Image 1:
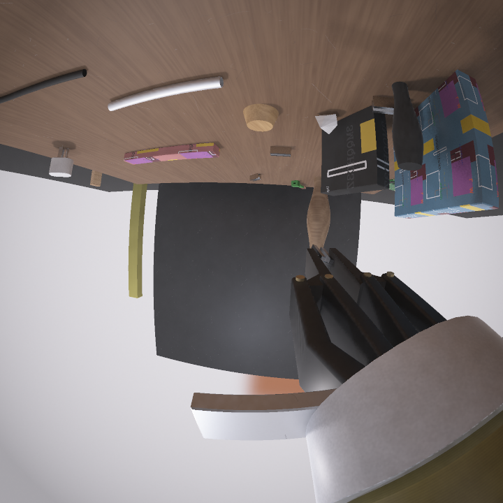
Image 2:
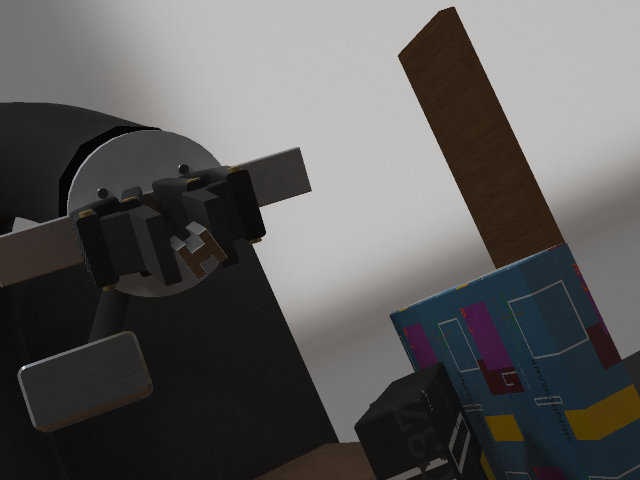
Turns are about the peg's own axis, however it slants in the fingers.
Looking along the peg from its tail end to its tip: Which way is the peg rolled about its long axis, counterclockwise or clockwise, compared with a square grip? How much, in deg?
19° clockwise
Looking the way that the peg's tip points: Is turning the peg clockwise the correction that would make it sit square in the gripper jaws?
No
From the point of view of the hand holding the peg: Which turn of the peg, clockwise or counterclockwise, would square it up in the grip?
Counterclockwise
